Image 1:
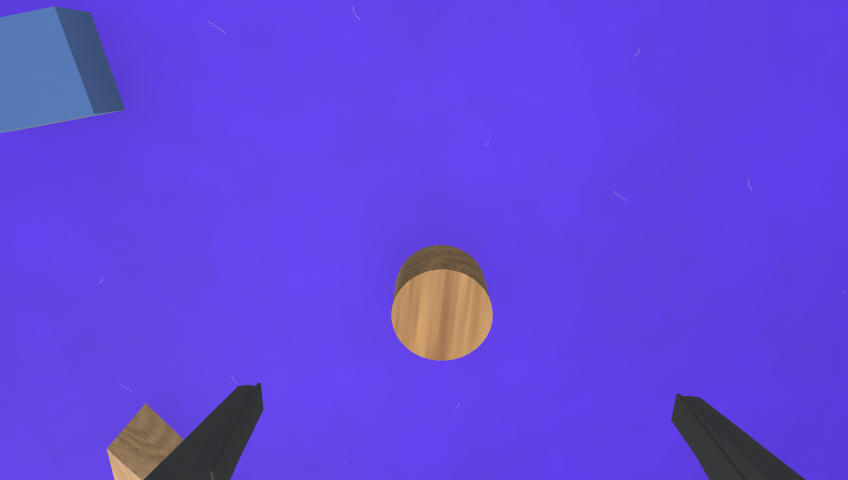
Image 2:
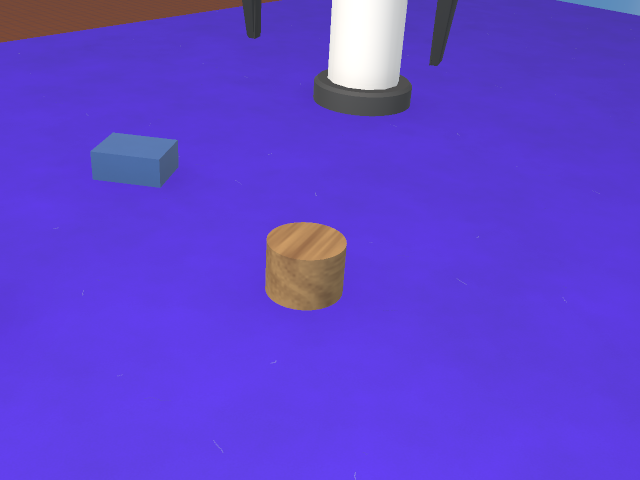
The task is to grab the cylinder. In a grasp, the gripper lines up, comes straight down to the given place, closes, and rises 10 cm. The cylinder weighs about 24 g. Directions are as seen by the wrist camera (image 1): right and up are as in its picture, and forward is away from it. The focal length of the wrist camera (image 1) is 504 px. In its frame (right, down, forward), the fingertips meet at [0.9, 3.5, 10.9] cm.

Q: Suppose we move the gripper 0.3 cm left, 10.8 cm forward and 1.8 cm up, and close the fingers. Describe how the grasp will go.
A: It's held firmly, and lifts cleanly.

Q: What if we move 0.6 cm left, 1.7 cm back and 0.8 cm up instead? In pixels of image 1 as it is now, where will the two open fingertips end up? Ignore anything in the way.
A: [201, 380] and [687, 392]

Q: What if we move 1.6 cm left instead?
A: [189, 396] and [600, 406]
